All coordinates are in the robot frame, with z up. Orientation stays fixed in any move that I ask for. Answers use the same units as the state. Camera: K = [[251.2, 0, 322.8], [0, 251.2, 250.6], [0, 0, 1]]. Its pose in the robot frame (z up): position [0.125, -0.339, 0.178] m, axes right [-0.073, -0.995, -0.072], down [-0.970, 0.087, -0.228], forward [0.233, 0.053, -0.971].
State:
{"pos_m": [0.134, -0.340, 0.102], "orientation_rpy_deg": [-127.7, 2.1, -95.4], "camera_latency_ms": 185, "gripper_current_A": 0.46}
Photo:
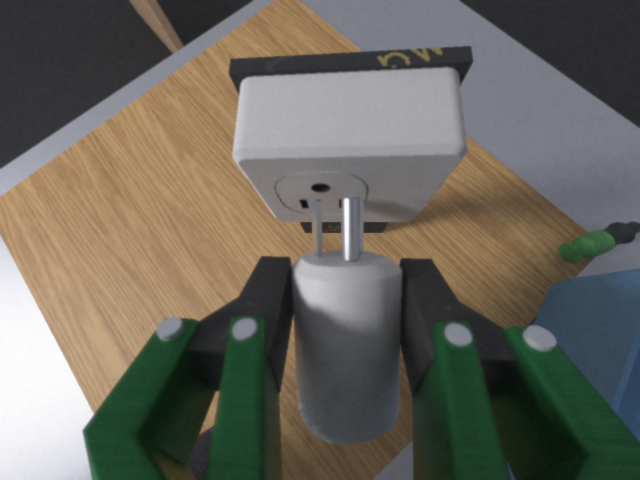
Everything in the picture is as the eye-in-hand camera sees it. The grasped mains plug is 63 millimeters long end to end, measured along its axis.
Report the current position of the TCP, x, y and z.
[0.134, -0.340, 0.102]

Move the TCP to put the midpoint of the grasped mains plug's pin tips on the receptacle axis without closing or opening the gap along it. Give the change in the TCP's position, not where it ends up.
[0.001, 0.006, -0.007]
